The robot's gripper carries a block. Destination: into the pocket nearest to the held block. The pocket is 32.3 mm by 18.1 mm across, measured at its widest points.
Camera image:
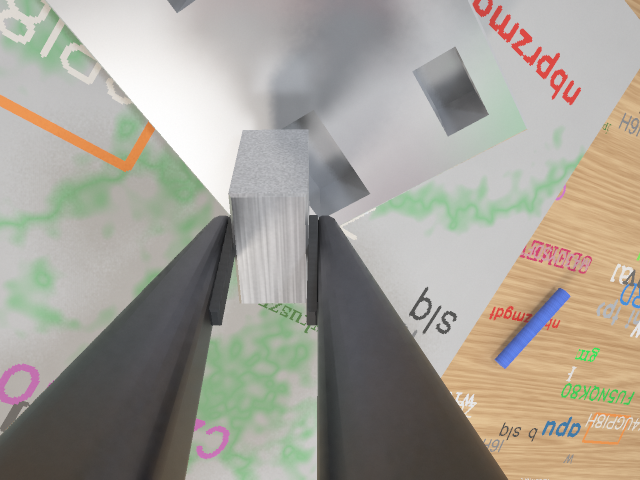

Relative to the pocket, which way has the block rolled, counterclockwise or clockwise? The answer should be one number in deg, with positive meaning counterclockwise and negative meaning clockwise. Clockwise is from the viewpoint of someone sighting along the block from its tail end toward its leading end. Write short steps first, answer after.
Across its leading end, its midline runs from [249, 181] to [306, 181]
Matched to the pocket, that would run from [254, 194] to [302, 167]
So it's rolled about 32° clockwise
So: -32
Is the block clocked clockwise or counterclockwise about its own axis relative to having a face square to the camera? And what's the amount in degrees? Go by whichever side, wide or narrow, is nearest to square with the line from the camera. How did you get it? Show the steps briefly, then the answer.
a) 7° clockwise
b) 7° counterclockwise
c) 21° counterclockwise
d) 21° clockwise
Across its leading end, its midline runs from [249, 181] to [306, 181]
Square to the camera, that would run from [249, 178] to [306, 184]
So it's rolled about 7° counterclockwise
So: b
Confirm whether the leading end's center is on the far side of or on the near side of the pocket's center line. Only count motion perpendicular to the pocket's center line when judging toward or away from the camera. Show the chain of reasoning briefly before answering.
Leading end at [278, 181], pocket at [317, 168]
Gap along the axis ≈ 12.6 mm
Pushed straight in, it lands at [280, 159]
Its miss has a component of 6.5 px to the near side
Scale that way ≈ 3.0 px/mm
Offset = 6.5 / 3.0 = 2.2 mm
So: Near side
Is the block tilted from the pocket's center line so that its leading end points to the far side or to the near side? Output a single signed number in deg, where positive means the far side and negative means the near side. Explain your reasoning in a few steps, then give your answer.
If it were straight, the block would be seen about 30° from end-on
It's seen about 29° from end-on
Its tail end leans 30 - 29 = 1° to the near side, so its leading end points to the far side
So: 1
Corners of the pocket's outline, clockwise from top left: [260, 141], [313, 109], [370, 193], [320, 220]
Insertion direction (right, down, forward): [0.00, -0.58, 0.81]
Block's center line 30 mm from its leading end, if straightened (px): [271, 245]
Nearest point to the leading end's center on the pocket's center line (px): [317, 190]
